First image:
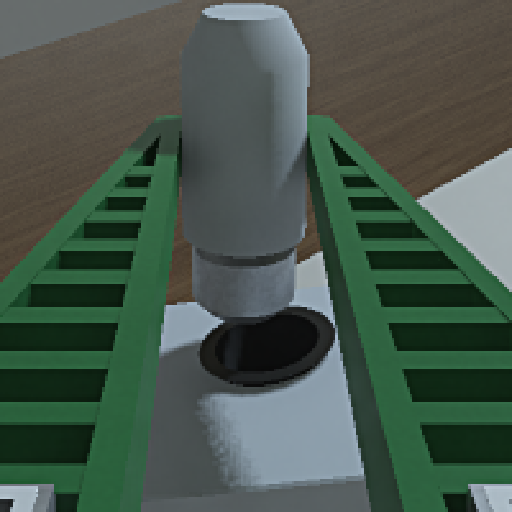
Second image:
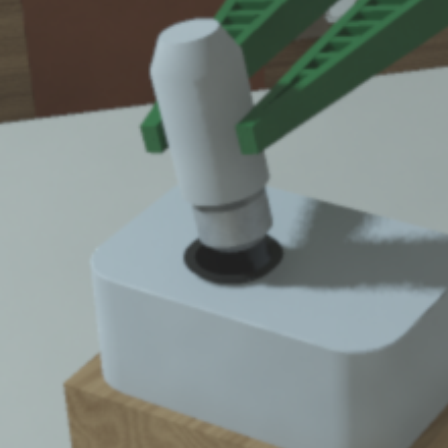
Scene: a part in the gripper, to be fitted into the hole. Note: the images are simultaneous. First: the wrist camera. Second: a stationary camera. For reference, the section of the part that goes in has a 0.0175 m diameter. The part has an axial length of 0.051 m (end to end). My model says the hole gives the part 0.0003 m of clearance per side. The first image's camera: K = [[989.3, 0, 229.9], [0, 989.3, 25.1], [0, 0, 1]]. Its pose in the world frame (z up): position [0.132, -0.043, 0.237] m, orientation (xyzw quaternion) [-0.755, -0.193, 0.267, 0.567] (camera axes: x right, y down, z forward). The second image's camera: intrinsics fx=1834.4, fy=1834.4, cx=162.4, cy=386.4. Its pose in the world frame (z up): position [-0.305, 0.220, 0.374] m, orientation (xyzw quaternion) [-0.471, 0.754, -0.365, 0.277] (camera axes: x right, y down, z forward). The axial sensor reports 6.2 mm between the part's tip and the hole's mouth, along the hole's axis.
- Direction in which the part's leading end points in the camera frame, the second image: [0.23, 0.84, 0.49]
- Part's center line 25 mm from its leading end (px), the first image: (244, 167)
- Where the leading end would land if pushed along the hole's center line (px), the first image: (250, 337)
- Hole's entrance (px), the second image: (233, 254)
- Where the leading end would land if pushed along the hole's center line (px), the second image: (239, 261)
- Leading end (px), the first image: (243, 305)
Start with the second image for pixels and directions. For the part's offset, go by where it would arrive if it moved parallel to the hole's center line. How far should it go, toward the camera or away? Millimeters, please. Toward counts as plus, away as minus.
-3 mm
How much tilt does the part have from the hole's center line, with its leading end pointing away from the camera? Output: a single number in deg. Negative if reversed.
-5.3
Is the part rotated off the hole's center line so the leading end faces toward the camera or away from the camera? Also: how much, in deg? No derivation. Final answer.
5.3° toward
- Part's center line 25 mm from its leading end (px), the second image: (215, 141)
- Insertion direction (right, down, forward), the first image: [0.18, 0.96, 0.22]
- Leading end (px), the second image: (238, 239)
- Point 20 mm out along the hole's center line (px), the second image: (228, 180)
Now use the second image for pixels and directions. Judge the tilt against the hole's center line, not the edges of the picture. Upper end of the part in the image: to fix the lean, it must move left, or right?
right
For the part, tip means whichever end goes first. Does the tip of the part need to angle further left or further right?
Further left
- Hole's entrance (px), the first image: (266, 341)
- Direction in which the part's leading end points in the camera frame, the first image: [0.00, 0.97, 0.22]
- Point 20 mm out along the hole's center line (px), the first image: (245, 234)
